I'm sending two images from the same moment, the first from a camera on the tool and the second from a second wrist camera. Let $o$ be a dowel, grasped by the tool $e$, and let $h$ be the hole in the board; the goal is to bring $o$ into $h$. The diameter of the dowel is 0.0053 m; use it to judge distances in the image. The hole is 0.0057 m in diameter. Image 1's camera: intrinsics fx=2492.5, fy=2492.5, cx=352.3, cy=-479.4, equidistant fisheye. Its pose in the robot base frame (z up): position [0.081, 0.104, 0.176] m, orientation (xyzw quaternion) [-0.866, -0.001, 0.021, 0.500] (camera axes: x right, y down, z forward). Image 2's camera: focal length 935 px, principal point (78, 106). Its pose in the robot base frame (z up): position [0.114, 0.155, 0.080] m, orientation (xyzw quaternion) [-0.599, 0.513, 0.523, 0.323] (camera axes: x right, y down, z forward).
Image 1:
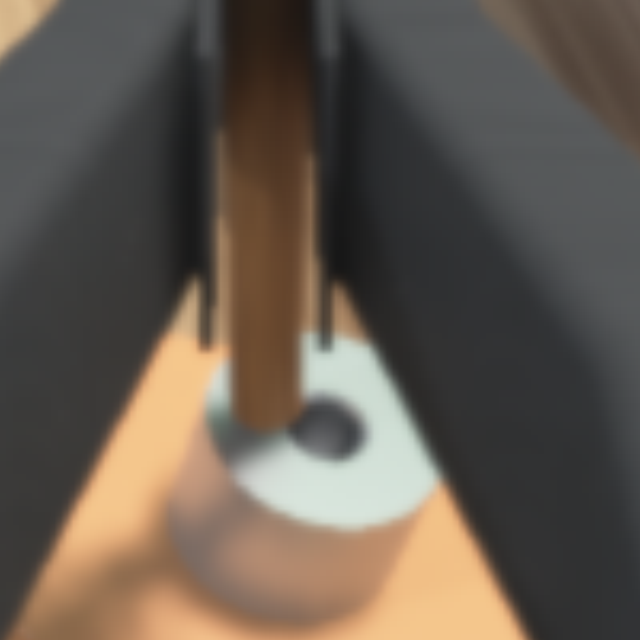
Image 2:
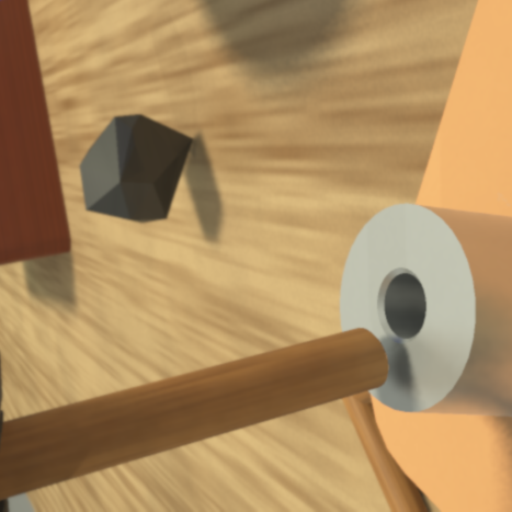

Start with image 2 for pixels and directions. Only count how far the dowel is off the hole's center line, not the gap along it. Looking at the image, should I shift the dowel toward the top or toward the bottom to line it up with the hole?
Shift it toward the top of the image.
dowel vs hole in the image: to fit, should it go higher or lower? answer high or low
high
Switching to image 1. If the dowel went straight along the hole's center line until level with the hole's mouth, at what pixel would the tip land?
(259, 419)
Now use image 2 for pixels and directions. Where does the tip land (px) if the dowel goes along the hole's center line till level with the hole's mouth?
(388, 357)
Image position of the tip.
(370, 356)
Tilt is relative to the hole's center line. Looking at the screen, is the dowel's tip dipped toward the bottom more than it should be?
No
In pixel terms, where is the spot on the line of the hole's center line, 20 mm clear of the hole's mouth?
(197, 288)
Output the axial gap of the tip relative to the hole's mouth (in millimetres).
1.9 mm
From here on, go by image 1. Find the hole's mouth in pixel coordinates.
(326, 426)
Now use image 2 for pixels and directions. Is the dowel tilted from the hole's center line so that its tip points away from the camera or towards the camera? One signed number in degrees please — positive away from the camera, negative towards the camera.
1
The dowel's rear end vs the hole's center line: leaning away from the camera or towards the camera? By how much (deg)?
towards, 1°
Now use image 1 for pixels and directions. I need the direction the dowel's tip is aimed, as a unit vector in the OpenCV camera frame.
[-0.03, 0.79, 0.61]
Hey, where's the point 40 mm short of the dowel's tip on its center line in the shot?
(267, 41)
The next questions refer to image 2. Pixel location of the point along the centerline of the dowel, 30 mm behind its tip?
(54, 445)
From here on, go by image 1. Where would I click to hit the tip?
(266, 402)
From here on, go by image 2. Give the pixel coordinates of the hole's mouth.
(400, 305)
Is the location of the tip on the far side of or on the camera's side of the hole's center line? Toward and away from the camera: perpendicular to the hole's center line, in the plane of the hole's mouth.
far side
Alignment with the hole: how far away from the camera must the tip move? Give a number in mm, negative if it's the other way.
-1.7
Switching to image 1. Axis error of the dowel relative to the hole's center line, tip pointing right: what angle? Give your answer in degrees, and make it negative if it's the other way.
11
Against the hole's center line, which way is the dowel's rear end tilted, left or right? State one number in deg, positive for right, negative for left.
-11
